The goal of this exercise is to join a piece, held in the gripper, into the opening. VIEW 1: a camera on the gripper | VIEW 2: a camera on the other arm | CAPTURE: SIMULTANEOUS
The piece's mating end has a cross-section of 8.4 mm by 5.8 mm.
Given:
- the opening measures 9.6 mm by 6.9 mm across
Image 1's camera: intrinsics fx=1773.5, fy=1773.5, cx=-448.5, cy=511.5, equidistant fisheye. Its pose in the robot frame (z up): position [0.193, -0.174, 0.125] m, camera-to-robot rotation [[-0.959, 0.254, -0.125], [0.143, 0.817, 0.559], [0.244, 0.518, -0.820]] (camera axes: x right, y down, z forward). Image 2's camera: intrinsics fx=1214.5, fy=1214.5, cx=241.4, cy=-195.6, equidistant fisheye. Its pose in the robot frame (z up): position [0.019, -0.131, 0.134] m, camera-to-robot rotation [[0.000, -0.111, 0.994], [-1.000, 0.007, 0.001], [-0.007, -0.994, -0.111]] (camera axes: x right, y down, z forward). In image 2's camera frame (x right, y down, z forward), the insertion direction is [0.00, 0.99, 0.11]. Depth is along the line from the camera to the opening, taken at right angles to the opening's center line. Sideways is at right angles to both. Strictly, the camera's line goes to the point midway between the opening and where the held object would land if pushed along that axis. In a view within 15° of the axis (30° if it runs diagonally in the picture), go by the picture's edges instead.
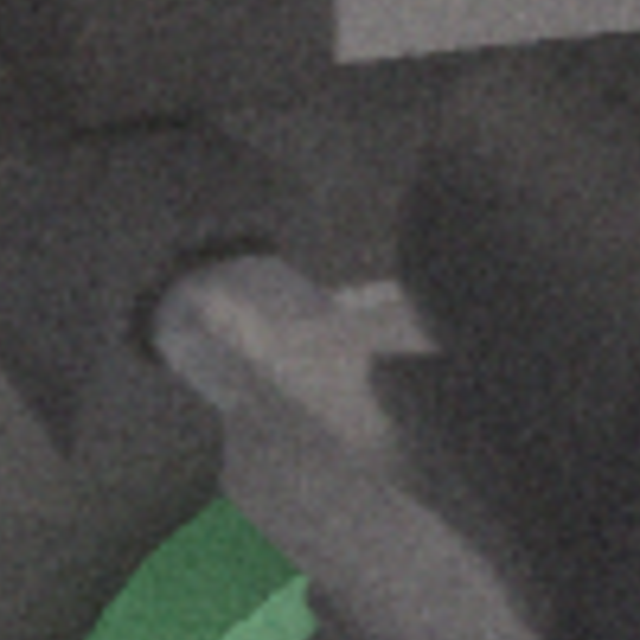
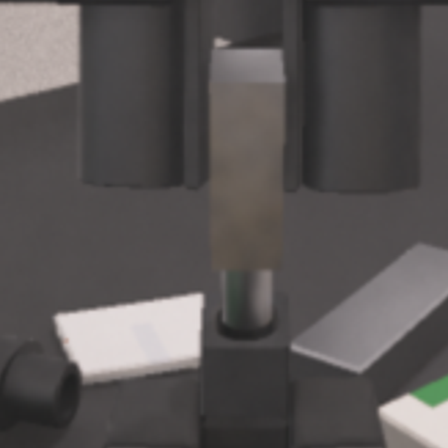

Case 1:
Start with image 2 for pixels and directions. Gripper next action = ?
It's lined up and straight, so push it straight in.
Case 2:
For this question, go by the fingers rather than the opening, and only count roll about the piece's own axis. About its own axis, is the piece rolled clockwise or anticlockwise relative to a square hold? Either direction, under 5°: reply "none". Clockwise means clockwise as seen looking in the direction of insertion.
Anticlockwise
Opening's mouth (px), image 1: x=215, y=306
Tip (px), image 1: x=222, y=308
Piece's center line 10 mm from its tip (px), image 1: x=335, y=401
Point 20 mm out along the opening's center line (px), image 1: x=457, y=508
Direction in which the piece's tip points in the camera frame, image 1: [-0.24, -0.51, 0.82]
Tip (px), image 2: x=246, y=314
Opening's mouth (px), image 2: x=245, y=318
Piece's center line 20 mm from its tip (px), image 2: x=246, y=163
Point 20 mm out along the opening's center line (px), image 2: x=245, y=168
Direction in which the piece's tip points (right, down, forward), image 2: [0.00, 0.99, 0.11]
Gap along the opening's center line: 0.06 cm
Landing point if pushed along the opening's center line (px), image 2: x=246, y=318
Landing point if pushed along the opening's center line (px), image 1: x=215, y=303
